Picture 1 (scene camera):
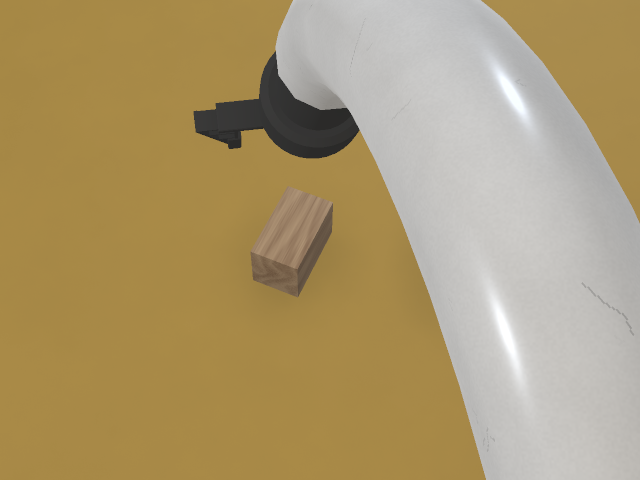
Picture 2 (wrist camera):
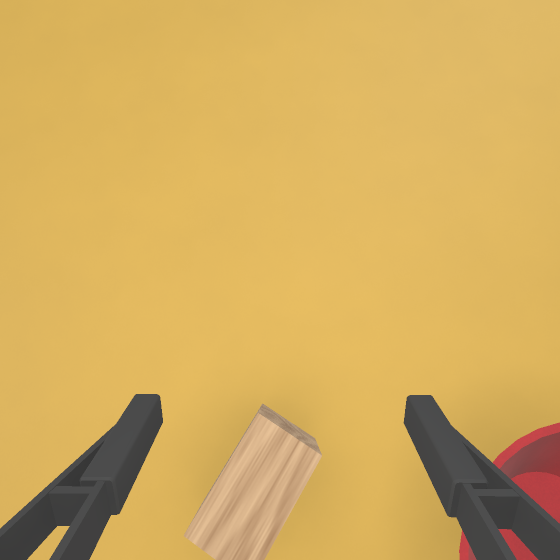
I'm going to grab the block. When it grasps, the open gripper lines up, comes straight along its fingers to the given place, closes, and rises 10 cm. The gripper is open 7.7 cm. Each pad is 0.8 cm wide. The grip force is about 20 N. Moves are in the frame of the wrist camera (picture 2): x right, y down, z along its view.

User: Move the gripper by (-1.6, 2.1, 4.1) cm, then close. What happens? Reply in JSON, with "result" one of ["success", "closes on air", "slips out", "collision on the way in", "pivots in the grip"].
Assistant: {"result": "slips out"}

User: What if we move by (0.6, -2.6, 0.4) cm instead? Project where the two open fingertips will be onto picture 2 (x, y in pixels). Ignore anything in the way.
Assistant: (185, 325) and (419, 326)
